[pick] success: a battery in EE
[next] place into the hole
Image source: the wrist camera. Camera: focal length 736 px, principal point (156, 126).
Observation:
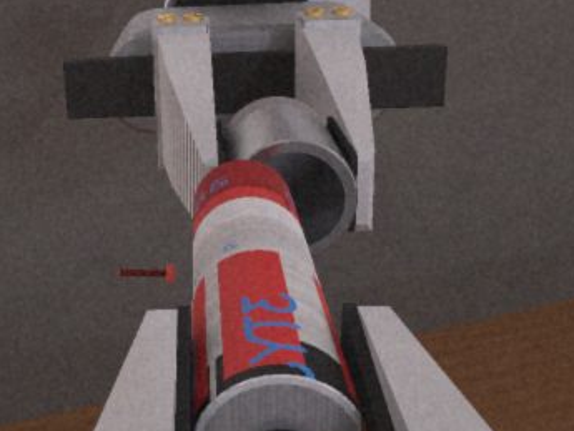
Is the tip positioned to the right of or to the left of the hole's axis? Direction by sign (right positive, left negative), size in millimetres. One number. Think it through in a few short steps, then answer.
Tip at (242, 204), hole at (292, 201)
Gap along the axis ≈ 3.0 mm
Pushed straight in, it lands at (241, 198)
Its miss has a component of 49.3 px left
Scale that way ≈ 5.29 px/mm
Offset = 49.3 / 5.29 = 9.3 mm
=> -9.3
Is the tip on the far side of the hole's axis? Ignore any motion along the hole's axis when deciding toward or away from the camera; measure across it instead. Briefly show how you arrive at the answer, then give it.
Tip at (242, 204), hole at (292, 201)
Gap along the axis ≈ 3.0 mm
Pushed straight in, it lands at (241, 198)
Its miss has a component of 13.4 px to the near side
Scale that way ≈ 4.87 px/mm
Offset = 13.4 / 4.87 = 2.8 mm
=> no
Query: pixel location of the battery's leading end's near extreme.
(231, 160)
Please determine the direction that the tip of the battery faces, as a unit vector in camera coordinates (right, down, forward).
[0.05, -0.29, 0.96]
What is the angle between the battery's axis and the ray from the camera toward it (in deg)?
23
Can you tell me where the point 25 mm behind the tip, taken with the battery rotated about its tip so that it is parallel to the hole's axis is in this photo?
(251, 267)
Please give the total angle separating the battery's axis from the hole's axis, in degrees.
0
